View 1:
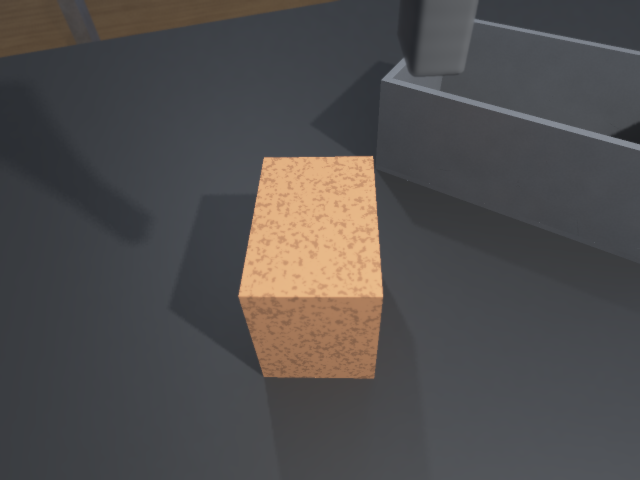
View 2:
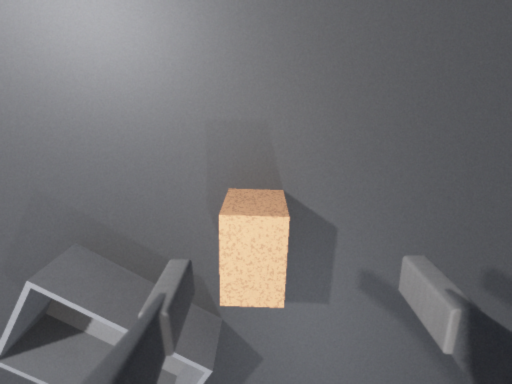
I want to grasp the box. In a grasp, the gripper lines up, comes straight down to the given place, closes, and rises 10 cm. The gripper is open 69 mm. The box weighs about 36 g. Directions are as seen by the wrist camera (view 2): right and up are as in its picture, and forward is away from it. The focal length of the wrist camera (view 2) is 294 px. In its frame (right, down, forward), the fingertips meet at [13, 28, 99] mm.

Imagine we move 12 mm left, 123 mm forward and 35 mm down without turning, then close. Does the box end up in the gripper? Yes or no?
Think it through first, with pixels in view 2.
Open fingertips: [213, 276] and [304, 274]
Their height above the table: 23 mm
Way in: clear.
The fingers overlap it by 31 mm from their tips.
Width at the pads: 41 mm
Once gripped, the pads press on it head-on.
Weight: about 36 g
Center of mass: [254, 243], 30 mm horizontally from the middle of where it's gripped
The pads can hold that.
Answer: Yes

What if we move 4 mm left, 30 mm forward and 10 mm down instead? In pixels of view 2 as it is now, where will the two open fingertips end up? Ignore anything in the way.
[199, 279] and [356, 276]

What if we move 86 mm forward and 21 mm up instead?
[222, 203] and [332, 201]

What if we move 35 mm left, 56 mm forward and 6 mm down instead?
[150, 257] and [280, 255]

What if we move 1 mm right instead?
[195, 276] and [401, 273]
